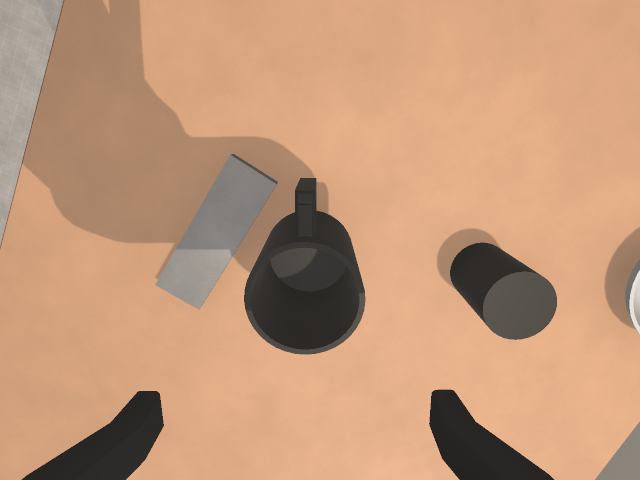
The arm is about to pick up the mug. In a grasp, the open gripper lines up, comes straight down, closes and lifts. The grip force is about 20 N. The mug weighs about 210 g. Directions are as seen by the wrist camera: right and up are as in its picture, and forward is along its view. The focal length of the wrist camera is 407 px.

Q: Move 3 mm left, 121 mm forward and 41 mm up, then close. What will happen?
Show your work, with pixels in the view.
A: Open fingertips: (227, 272) and (376, 272)
Their height above the table: 64 mm
Way in: clear.
The fingers overlap it by 34 mm from their tips.
Width at the pads: 70 mm
Once gripped, the pads press on it head-on.
Weight: about 210 g
Center of mass: (307, 261), 2 mm horizontally from the middle of where it's gripped
The pads can hold that.
Answer: It's held firmly, and lifts cleanly.
